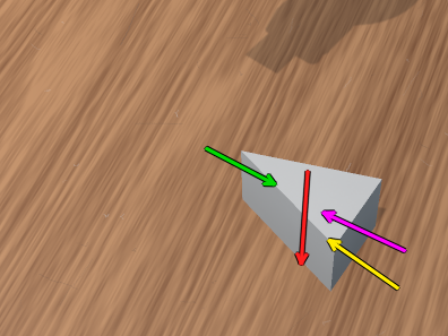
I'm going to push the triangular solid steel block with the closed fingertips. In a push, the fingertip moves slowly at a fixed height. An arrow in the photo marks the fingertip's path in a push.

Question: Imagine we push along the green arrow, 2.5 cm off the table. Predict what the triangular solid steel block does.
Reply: It slides along with almost no turn.

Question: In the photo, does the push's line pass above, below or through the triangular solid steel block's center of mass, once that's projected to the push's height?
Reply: Through it

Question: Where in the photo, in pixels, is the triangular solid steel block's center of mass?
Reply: (317, 215)

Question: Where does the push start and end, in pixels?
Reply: From (206, 148) to (274, 183)
